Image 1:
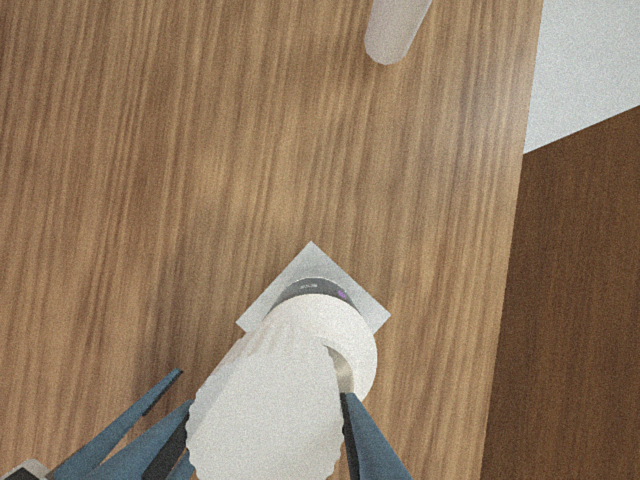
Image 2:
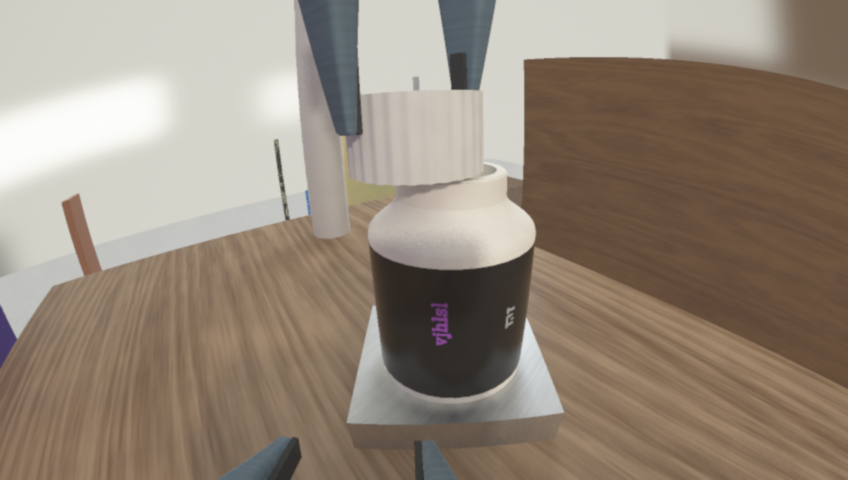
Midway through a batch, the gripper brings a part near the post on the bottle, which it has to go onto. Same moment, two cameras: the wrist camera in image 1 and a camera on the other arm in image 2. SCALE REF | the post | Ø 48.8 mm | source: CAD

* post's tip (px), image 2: [450, 169]
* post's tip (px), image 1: [313, 384]
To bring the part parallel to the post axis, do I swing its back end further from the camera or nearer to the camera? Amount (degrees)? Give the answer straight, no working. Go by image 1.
0°
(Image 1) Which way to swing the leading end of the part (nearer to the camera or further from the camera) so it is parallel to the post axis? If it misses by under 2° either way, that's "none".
none
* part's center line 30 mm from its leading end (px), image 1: [266, 429]
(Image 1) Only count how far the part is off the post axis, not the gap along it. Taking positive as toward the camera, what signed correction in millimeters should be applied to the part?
-1.6 mm
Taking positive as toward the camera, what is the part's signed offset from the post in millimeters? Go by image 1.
+1.6 mm
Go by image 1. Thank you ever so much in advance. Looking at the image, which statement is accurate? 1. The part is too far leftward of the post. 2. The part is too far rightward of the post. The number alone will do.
1
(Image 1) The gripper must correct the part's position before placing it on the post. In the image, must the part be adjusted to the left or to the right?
To the right
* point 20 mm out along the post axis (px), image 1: [313, 414]
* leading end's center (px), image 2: [416, 169]
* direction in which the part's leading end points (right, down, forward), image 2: [0.04, 0.92, 0.38]
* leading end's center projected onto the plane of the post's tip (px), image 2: [416, 174]
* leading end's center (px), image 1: [278, 379]
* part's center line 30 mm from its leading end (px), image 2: [412, 95]
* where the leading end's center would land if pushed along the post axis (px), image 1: [279, 377]
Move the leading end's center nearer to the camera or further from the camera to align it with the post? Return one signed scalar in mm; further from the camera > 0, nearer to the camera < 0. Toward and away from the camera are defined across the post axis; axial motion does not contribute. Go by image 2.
+8.8
